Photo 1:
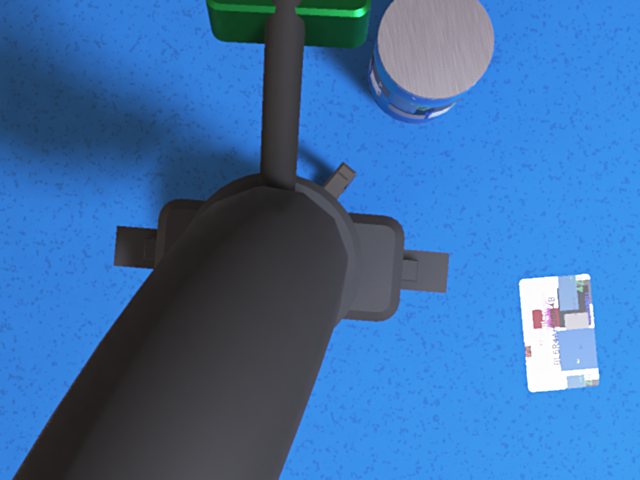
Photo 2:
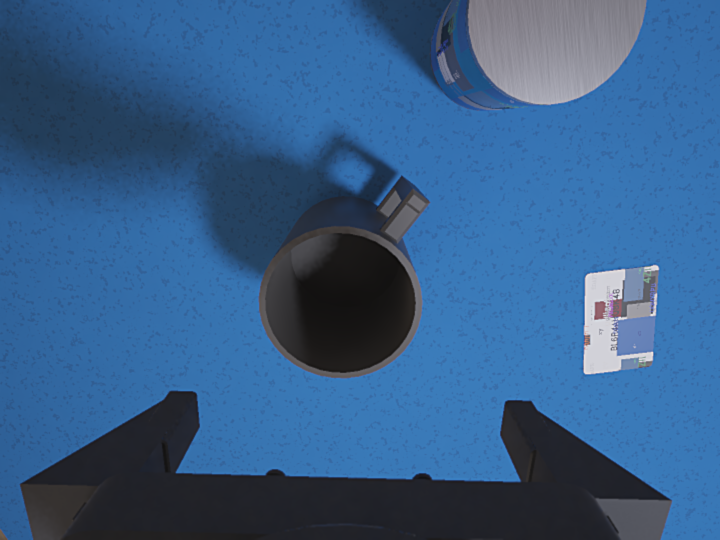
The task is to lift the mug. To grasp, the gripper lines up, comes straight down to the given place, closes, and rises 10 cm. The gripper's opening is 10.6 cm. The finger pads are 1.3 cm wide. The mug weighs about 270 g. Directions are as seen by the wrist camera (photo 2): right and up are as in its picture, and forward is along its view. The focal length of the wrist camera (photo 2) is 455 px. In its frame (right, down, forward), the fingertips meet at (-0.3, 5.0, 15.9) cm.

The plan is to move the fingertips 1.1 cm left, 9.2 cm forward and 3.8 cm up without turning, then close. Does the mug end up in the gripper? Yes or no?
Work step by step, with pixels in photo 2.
Open fingertips: (238, 288) and (430, 294)
Their height above the table: 8.9 cm
Way in: clear.
The fingers overlap it by 1.1 cm from their tips.
Width at the pads: 8.6 cm
Once gripped, the pads press on it head-on.
Weight: about 270 g
Center of mass: (349, 265), 1.4 cm horizontally from the middle of where it's gripped
The pads can hold that.
Answer: Yes

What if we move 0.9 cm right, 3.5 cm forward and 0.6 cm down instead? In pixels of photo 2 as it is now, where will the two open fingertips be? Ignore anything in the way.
(248, 397) and (496, 404)

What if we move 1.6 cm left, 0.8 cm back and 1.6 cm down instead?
(143, 466) and (462, 474)

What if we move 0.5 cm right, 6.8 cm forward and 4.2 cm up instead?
(257, 283) and (469, 289)

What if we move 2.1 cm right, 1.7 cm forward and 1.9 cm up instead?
(268, 346) and (540, 354)

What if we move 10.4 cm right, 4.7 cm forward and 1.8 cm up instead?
(466, 337) and (699, 344)

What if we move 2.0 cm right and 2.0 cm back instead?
(242, 430) and (587, 439)

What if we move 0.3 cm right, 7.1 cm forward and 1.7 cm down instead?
(254, 401) and (463, 407)
